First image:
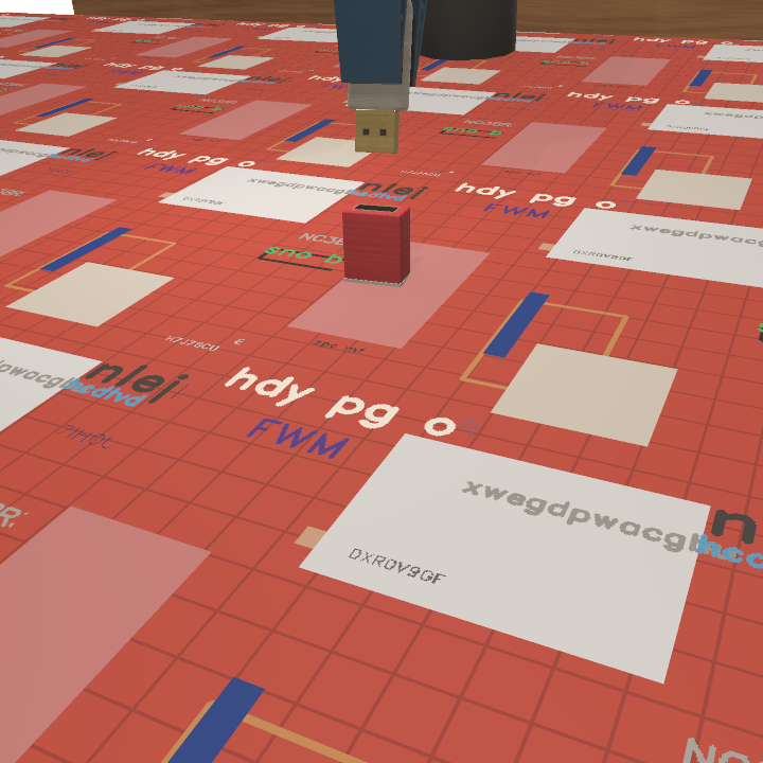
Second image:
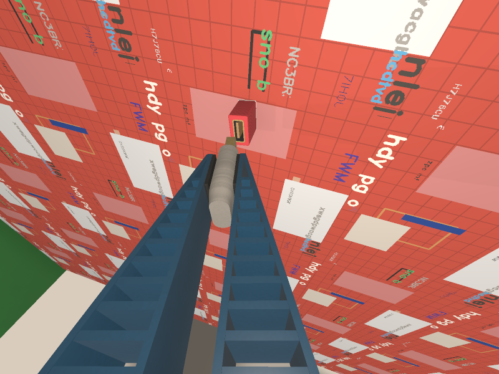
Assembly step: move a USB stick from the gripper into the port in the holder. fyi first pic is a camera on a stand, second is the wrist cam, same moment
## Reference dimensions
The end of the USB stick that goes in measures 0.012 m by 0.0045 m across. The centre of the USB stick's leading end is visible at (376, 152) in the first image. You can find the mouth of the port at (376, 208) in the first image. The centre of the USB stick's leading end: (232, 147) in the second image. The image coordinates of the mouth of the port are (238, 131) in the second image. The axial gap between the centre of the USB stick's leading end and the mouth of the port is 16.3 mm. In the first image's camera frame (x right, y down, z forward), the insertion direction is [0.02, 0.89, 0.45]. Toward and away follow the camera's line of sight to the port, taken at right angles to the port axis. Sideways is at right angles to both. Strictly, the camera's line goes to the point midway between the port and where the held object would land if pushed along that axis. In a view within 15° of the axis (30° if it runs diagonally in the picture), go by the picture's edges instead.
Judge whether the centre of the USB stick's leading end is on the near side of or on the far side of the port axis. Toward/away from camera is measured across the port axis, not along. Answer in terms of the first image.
Far side
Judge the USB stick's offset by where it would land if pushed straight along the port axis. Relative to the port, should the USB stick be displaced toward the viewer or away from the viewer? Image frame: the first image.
Toward the viewer
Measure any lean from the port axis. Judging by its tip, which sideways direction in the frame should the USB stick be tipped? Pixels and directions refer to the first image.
Right
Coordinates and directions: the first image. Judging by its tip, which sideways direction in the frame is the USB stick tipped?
Left
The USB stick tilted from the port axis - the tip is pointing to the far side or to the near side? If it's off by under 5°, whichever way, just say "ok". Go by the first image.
Near side
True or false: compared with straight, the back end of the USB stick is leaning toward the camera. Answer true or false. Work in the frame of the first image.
false
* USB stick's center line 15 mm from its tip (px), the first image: (378, 98)
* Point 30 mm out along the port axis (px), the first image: (374, 104)
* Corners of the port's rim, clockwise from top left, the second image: (233, 120), (242, 121), (244, 141), (235, 140)
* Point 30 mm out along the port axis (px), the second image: (221, 162)
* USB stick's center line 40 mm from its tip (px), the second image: (222, 204)
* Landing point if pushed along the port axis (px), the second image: (240, 131)
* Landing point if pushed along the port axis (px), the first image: (377, 207)
